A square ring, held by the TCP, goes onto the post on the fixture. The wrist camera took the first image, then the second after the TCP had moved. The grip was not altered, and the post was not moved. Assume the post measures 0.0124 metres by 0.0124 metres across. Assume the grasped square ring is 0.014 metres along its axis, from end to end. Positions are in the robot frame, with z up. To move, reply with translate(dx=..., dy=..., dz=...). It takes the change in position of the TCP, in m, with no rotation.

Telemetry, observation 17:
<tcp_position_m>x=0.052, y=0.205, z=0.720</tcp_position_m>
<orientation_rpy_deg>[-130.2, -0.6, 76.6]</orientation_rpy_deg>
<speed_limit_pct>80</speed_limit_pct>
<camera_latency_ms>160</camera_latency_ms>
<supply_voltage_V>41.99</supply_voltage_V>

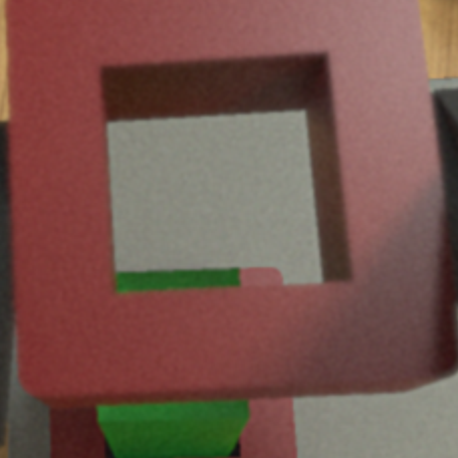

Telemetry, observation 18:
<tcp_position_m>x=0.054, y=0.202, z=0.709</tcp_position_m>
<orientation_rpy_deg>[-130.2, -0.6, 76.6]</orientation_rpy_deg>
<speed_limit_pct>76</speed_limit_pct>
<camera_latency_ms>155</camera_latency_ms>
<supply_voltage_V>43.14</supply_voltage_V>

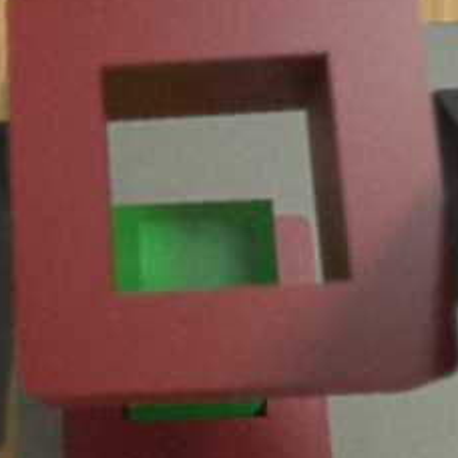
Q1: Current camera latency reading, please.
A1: 155 ms

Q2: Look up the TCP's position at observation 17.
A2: x=0.052, y=0.205, z=0.720

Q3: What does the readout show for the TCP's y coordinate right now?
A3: 0.202

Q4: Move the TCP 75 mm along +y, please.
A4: translate(dx=0.000, dy=0.075, dz=0.000)
